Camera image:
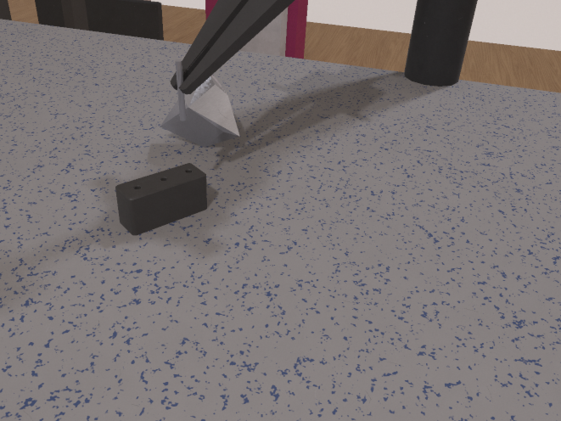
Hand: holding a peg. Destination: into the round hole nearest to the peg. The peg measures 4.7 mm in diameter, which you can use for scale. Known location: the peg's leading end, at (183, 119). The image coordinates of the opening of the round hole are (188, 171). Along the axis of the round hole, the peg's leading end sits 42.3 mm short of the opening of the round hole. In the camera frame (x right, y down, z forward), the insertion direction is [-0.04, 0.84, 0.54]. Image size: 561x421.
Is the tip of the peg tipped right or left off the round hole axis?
Right
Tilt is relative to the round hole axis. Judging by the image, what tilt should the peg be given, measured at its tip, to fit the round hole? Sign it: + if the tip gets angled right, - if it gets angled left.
-2°
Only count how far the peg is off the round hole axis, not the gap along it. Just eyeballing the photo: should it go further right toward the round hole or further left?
It should go further right.
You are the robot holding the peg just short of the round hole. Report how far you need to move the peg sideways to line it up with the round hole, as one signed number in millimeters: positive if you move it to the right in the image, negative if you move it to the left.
+2.6 mm
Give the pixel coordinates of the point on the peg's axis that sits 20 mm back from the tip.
(181, 94)
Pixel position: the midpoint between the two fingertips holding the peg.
(178, 89)
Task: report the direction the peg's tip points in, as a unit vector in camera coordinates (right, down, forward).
[-0.02, 0.82, 0.58]
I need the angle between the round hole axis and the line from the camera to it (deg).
61
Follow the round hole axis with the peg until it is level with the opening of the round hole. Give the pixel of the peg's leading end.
(185, 169)
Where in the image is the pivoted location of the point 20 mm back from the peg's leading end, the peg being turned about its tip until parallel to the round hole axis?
(182, 94)
